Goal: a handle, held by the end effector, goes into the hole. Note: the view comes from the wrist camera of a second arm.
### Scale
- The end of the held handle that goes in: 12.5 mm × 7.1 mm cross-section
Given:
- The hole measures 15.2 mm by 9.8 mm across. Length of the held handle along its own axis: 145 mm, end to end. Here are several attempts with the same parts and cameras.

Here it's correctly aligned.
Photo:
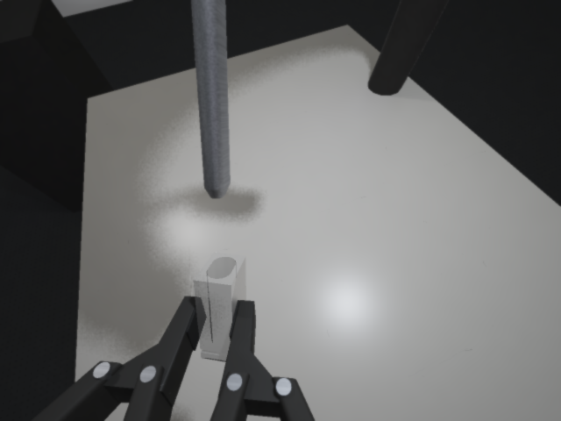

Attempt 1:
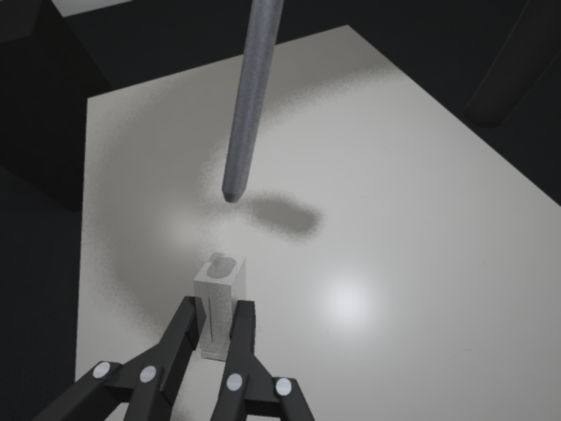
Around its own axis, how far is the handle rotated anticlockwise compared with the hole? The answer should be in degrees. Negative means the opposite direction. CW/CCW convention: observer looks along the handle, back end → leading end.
1.9

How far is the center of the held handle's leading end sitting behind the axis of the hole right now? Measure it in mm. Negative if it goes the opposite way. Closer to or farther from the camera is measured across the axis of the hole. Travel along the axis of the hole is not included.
-3.2

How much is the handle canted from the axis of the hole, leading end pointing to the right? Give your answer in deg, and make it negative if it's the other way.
-11.0

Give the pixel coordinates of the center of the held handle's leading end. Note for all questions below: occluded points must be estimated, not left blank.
(232, 199)

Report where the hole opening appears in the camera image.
(221, 267)

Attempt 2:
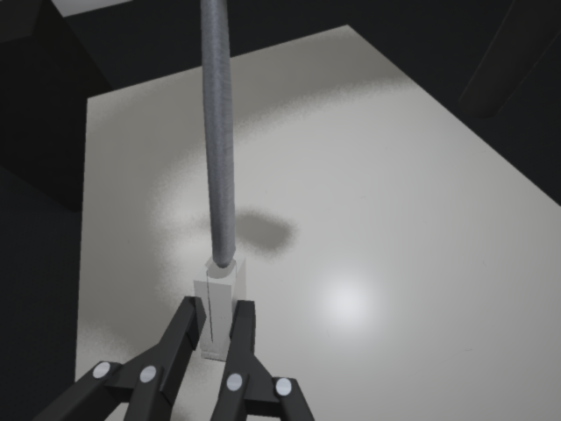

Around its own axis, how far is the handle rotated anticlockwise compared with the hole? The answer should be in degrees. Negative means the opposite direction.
0.0

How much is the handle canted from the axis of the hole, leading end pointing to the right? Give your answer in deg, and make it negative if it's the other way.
-0.1

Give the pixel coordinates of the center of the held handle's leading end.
(224, 262)

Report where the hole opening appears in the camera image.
(221, 267)

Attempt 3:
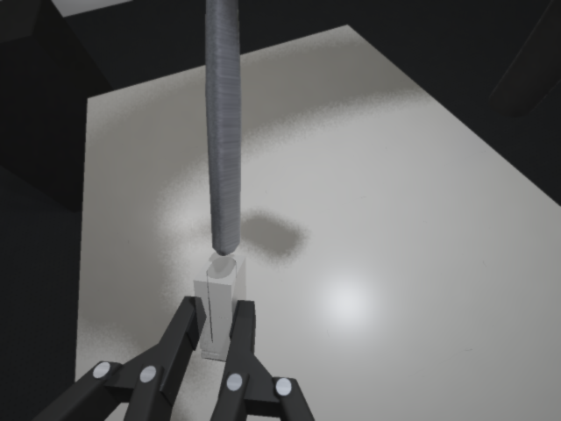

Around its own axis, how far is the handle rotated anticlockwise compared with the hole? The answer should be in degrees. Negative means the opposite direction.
-34.5

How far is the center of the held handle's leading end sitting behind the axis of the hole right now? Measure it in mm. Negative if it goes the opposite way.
5.5

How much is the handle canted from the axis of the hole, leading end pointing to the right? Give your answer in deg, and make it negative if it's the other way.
-1.0

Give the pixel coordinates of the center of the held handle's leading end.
(226, 251)

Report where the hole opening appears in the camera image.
(221, 267)

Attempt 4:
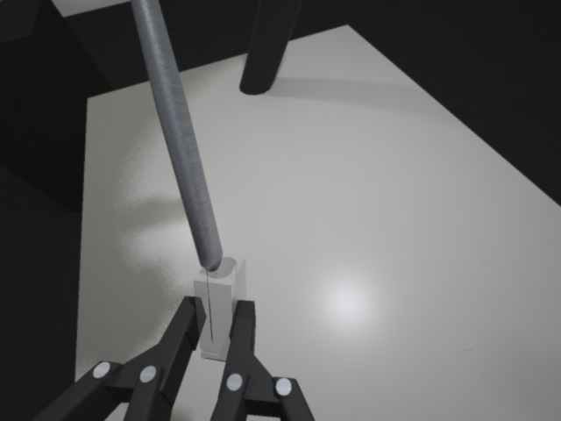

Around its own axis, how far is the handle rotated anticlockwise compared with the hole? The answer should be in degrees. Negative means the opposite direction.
2.0

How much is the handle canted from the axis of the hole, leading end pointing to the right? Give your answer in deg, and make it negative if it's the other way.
9.4

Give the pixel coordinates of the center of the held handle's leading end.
(214, 266)

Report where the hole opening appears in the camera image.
(221, 267)

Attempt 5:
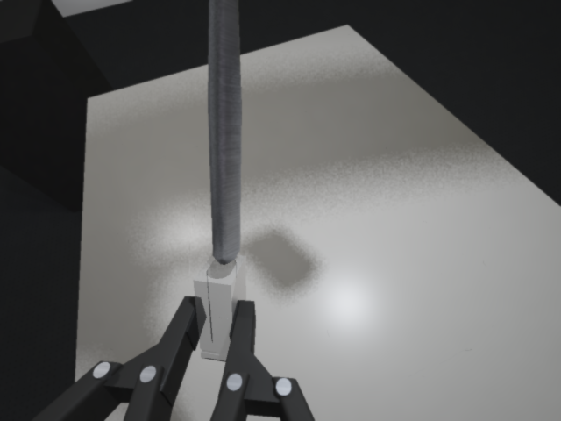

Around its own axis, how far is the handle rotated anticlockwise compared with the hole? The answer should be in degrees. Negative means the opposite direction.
-27.4

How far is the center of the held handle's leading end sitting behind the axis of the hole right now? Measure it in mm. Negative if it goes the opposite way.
2.8

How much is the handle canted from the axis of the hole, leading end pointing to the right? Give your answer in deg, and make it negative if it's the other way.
-1.4

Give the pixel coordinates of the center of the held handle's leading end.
(226, 260)

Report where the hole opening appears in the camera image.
(221, 267)
